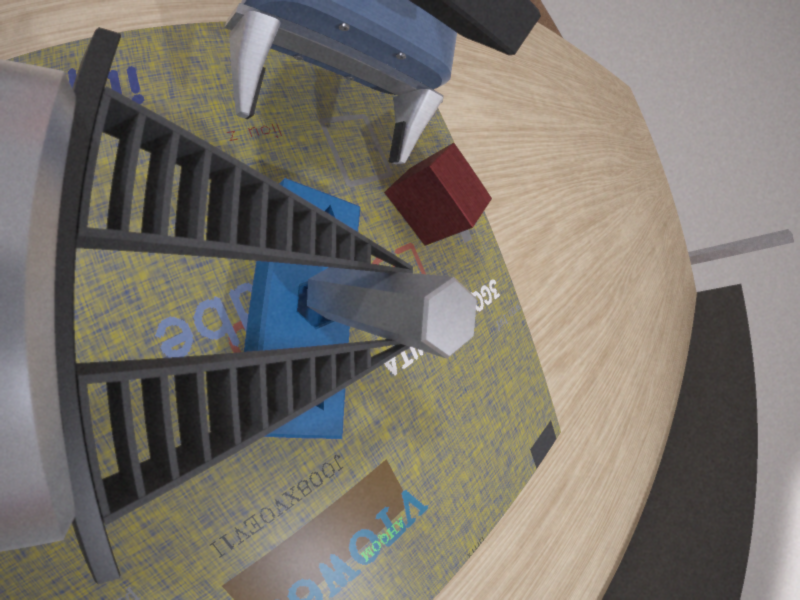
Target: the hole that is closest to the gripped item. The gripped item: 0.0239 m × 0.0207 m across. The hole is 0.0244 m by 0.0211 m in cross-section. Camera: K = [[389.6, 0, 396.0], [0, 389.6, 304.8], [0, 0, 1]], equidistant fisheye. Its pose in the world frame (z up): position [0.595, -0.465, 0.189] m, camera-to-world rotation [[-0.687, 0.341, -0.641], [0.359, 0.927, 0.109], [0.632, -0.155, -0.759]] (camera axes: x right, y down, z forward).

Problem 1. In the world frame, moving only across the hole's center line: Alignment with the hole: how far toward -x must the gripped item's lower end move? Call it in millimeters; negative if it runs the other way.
0.1

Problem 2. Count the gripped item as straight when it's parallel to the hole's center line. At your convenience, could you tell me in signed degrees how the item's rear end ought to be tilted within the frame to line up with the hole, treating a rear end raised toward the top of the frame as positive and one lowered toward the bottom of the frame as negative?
+14°

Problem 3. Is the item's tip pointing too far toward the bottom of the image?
No

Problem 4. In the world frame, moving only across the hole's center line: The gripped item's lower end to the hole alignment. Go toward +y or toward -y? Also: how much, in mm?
3.0 mm +y

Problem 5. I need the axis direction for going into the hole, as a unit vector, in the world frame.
[0.00, 0.00, -1.00]

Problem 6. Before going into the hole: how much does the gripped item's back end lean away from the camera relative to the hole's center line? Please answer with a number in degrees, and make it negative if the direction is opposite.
-9

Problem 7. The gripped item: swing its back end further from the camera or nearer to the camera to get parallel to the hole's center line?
Further

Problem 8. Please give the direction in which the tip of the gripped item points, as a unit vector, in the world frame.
[-0.16, -0.23, -0.96]

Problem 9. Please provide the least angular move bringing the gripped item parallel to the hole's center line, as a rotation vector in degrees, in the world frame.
[13, -9, 0]

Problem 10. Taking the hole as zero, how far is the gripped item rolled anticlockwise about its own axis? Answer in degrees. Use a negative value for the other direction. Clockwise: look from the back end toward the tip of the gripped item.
11

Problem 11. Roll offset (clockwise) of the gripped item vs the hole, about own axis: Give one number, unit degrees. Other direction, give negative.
-11
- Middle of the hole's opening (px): (318, 302)
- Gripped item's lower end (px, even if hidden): (327, 292)
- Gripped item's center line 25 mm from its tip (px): (353, 298)
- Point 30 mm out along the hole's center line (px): (352, 291)
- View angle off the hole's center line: 30 degrees
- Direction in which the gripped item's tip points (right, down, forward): [-0.58, -0.12, 0.81]
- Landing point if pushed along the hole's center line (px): (316, 296)
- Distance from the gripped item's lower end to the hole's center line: 3.0 mm
